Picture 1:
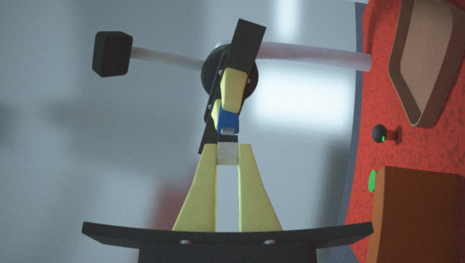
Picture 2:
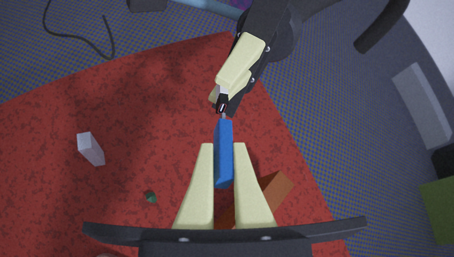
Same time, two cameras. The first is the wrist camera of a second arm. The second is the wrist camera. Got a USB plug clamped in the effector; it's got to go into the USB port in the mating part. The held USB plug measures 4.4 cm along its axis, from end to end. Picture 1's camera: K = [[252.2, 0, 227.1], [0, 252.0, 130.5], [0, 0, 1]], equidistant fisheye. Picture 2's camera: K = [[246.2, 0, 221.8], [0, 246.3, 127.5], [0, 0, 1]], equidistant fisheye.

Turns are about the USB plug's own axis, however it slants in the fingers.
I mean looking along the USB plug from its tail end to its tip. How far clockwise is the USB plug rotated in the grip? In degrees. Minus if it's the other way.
+16.4
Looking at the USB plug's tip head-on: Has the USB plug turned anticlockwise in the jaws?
Yes
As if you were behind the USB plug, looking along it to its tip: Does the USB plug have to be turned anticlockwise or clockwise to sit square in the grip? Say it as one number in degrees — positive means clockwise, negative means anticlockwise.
-16.4
